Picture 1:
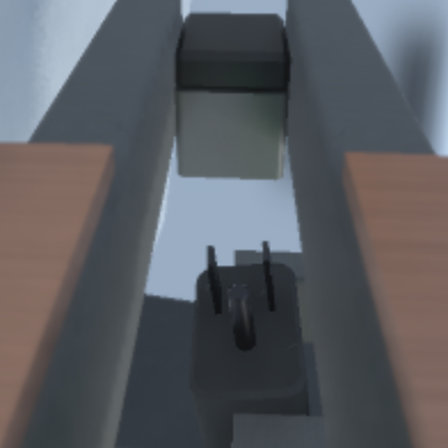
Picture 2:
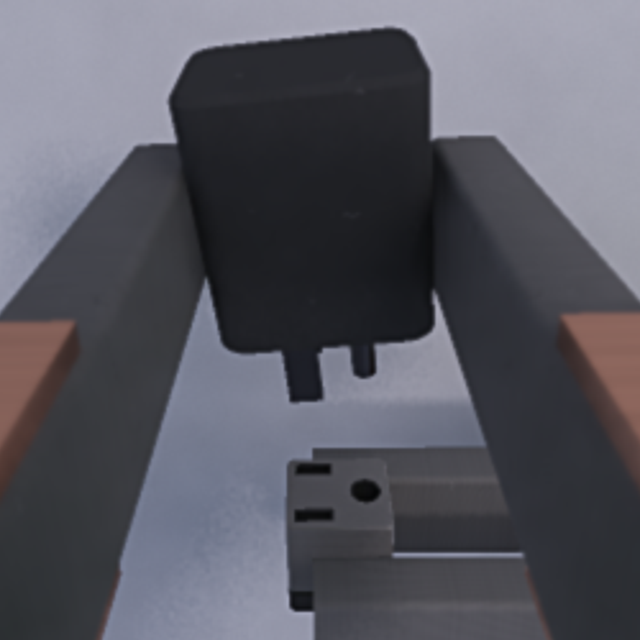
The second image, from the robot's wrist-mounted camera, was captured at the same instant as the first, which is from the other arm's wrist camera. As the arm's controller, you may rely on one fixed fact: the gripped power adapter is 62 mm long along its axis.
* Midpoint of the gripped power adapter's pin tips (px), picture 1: (237, 269)
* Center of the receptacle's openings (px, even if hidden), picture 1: (230, 148)
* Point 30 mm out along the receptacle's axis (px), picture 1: (228, 266)
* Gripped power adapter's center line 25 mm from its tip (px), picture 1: (249, 344)
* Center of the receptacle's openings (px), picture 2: (337, 490)
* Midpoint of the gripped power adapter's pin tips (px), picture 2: (334, 373)
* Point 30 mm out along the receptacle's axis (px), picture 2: (336, 373)
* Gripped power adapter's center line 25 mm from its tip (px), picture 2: (321, 267)
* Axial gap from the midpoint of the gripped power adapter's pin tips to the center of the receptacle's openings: 31.4 mm
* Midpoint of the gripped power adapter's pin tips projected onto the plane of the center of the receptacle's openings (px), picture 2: (335, 498)
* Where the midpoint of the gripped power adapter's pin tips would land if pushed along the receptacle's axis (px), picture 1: (241, 146)
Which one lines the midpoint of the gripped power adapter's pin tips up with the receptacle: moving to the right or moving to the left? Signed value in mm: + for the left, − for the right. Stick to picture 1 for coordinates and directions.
2.1
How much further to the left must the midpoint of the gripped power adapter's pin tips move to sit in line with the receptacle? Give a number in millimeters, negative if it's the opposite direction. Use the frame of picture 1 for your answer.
2.1
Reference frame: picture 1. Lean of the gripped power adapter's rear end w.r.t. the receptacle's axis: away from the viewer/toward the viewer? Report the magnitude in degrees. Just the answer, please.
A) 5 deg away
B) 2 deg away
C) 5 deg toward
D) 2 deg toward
A
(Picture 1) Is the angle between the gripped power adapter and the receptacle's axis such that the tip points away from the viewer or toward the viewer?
Toward
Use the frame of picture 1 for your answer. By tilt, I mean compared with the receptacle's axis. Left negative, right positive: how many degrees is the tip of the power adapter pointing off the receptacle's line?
-8°
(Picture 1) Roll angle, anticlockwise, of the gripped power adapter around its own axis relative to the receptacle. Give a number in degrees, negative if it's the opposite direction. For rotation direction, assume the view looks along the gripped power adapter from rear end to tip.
0
